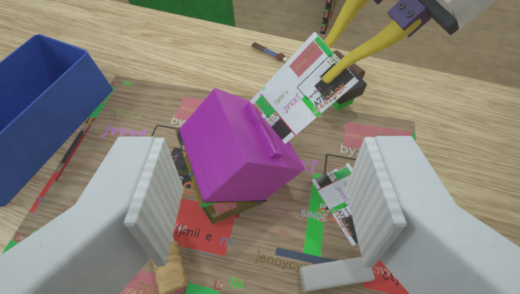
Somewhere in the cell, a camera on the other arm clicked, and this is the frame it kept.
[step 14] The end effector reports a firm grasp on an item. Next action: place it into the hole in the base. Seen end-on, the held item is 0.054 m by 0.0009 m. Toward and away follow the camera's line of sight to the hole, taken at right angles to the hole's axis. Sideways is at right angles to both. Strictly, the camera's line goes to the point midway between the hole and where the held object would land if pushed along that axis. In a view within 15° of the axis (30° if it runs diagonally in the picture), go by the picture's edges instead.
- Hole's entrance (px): [265, 127]
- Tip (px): [267, 122]
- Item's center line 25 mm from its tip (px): [285, 105]
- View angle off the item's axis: 63.5°
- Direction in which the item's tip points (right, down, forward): [-0.63, 0.58, 0.52]
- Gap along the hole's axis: 8 mm
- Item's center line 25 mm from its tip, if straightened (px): [285, 105]
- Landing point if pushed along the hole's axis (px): [262, 127]

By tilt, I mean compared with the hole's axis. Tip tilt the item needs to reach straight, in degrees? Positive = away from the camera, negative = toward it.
-4.2°

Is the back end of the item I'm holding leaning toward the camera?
Yes.

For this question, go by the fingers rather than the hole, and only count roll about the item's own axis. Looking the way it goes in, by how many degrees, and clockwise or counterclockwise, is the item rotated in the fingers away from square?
It's rotated 20.0° counterclockwise away from square.

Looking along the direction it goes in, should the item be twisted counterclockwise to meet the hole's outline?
No.

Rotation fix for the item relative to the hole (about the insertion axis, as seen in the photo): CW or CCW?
CW

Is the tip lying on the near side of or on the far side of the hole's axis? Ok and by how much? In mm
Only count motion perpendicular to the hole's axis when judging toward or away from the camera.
Unclear from this view: probably between 14 mm to the near side and 3 mm to the near side. I'd look again from closer, or from another side.
